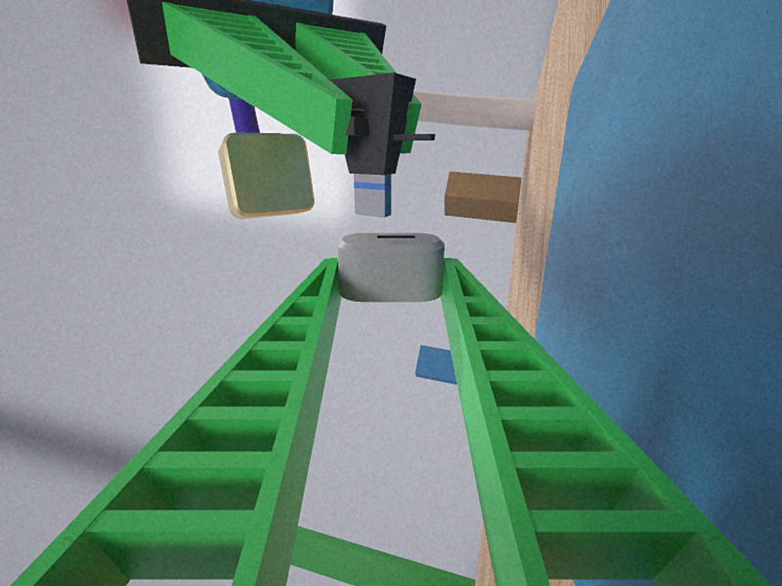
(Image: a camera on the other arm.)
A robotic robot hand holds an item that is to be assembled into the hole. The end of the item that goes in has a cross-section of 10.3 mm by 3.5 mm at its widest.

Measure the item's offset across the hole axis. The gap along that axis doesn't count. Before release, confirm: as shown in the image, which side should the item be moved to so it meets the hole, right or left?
Right
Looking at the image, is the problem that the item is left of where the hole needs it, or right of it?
It's left of it.
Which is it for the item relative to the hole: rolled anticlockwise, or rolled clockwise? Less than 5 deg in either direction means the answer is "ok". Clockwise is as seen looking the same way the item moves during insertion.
Clockwise
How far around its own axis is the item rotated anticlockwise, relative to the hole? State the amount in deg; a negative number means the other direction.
-32
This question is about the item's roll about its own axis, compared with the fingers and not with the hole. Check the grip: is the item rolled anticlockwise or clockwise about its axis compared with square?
Anticlockwise
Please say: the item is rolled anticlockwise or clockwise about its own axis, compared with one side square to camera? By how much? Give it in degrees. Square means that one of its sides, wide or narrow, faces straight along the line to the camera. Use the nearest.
35 deg clockwise
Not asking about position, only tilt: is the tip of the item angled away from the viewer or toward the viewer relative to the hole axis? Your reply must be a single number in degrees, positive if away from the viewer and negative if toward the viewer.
0
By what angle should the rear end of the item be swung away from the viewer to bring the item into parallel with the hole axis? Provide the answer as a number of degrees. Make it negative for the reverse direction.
0
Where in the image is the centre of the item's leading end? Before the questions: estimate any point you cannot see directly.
(372, 215)
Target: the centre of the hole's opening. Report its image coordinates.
(396, 236)
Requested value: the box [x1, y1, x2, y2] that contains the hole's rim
[376, 235, 415, 238]
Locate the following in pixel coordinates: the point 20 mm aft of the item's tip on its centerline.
(371, 140)
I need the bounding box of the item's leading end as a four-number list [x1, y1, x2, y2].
[355, 212, 390, 217]
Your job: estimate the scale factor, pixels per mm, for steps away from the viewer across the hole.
0.8
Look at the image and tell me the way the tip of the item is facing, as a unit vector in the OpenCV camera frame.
[0.00, 0.93, 0.37]
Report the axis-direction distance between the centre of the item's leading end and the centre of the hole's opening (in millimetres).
6
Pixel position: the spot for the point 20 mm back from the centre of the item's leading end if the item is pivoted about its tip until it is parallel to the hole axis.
(371, 140)
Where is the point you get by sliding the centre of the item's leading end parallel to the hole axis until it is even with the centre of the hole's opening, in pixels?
(373, 234)
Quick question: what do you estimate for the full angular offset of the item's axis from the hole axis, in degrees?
0
